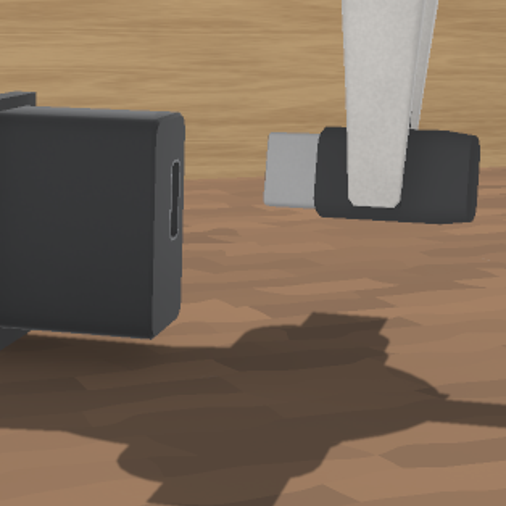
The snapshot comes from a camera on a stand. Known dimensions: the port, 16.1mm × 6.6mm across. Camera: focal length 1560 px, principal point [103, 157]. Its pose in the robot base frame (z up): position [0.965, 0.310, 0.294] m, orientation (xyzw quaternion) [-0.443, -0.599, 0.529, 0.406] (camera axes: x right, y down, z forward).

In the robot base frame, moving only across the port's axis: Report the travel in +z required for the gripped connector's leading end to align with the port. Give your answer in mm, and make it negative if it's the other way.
-8
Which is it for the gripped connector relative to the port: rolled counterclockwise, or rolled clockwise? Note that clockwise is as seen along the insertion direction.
Clockwise
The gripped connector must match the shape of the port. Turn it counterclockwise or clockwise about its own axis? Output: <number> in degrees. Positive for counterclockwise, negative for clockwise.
12
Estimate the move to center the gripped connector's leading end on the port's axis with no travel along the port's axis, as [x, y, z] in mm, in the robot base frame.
[0.0, 0.0, -7.6]
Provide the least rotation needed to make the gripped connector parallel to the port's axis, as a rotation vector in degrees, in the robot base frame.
[-1, 0, 11]
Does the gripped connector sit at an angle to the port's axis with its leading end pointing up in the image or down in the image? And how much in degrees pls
0°
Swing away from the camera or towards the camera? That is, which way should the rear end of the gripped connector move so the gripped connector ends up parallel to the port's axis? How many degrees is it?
Away, 12°
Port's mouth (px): [174, 199]
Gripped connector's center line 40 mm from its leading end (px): [460, 178]
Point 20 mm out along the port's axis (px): [267, 204]
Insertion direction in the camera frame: [-0.96, -0.05, 0.27]
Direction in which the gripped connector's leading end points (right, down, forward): [-0.89, -0.04, 0.46]
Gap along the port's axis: 20 mm
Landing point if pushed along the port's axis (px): [175, 164]
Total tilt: 12°
